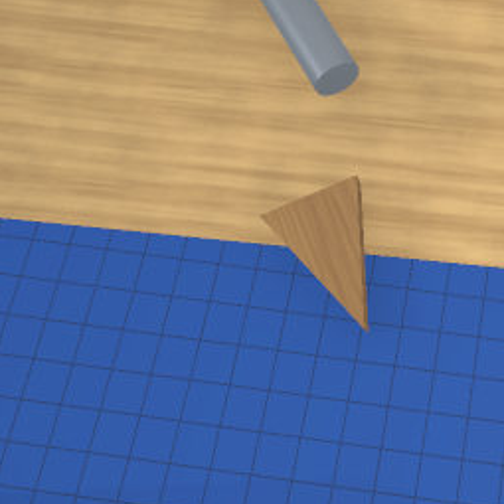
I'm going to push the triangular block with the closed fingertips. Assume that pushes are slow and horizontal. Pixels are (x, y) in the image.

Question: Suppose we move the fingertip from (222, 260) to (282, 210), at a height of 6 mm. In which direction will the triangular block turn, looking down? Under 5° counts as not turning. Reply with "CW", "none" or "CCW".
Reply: CW
